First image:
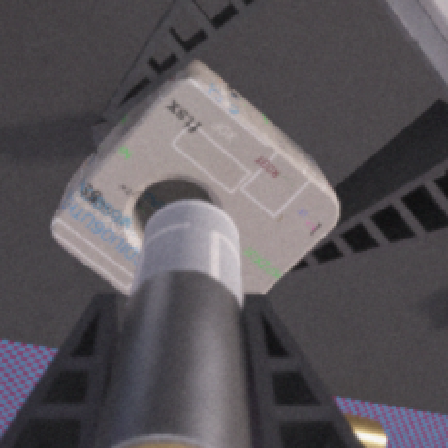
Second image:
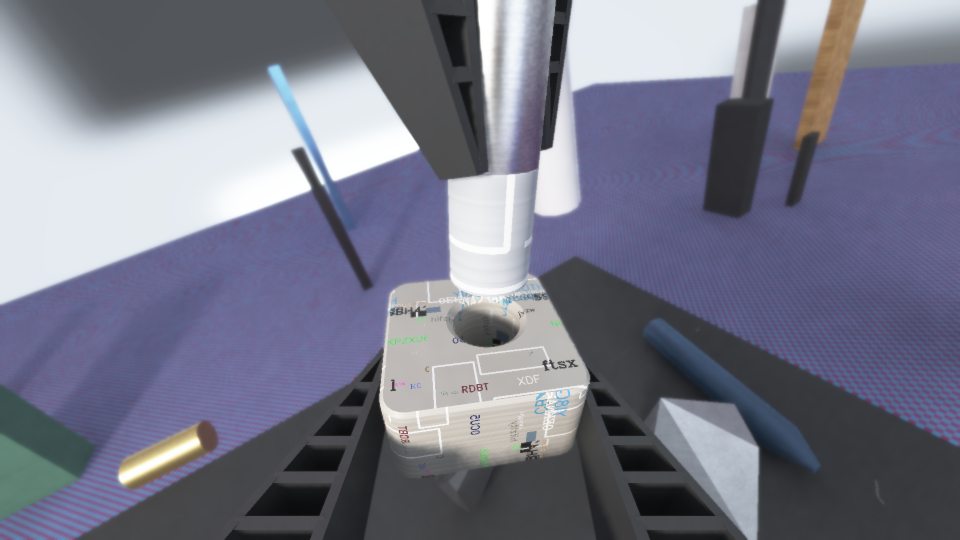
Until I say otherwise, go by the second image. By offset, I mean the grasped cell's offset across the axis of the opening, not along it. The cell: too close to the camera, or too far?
Too close
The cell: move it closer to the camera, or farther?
Farther
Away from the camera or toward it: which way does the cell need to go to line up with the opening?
away
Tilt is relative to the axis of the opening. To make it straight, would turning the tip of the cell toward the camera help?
No
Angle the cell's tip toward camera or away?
away
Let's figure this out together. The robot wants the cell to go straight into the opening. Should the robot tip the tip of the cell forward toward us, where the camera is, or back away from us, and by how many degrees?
Back away from us, 3 degrees.
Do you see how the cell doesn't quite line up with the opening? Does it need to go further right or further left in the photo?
It needs to go further left.
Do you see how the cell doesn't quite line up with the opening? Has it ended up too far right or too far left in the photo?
It's ended up too far right.
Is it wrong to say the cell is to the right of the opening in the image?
No
